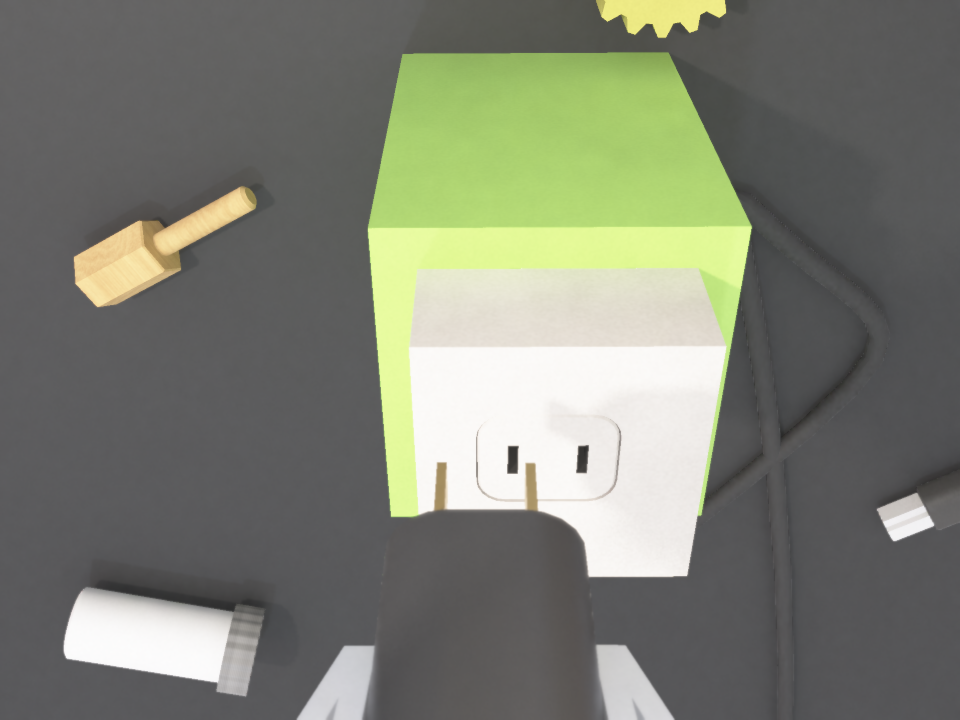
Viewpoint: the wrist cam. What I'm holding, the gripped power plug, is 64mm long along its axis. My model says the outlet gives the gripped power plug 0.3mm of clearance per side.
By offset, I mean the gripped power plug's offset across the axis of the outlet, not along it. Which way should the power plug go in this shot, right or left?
It should go right.

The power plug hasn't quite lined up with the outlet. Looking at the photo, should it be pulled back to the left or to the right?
It should be pulled back to the right.

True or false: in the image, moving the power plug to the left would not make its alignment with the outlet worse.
False

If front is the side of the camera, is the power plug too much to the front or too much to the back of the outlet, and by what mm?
Too much to the front, 22.6 mm.
